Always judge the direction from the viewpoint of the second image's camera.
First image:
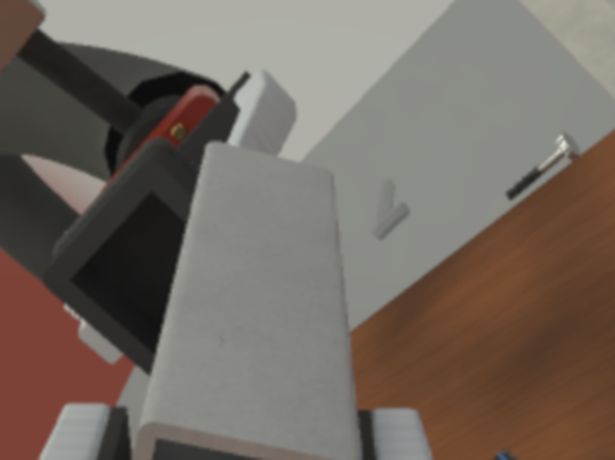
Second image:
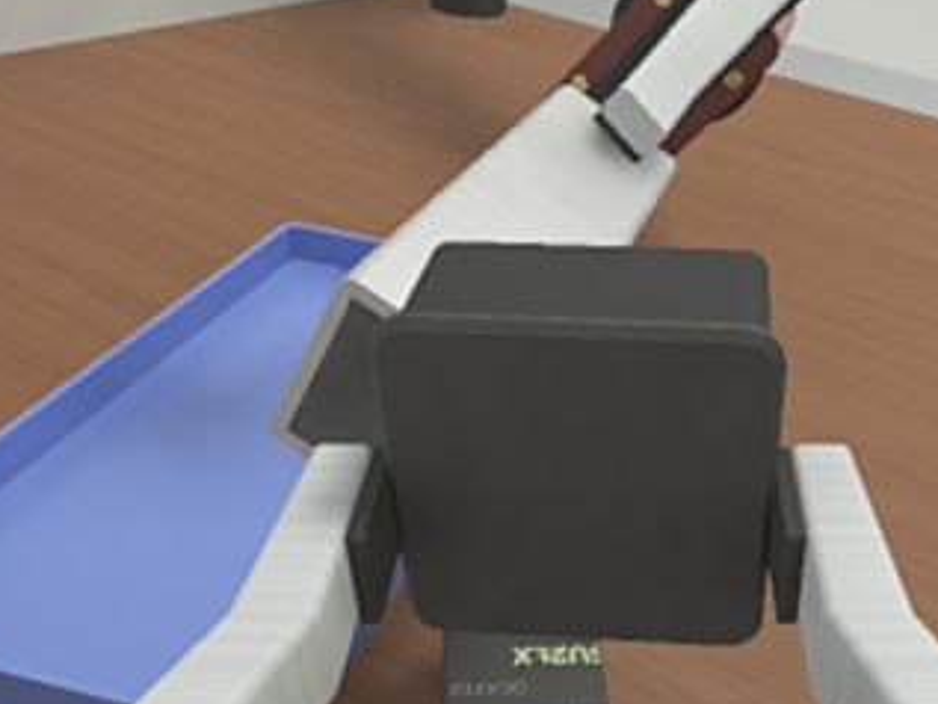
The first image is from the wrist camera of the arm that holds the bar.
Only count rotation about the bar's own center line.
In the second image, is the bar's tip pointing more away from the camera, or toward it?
toward
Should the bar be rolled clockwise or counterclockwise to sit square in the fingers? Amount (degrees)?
13 deg clockwise
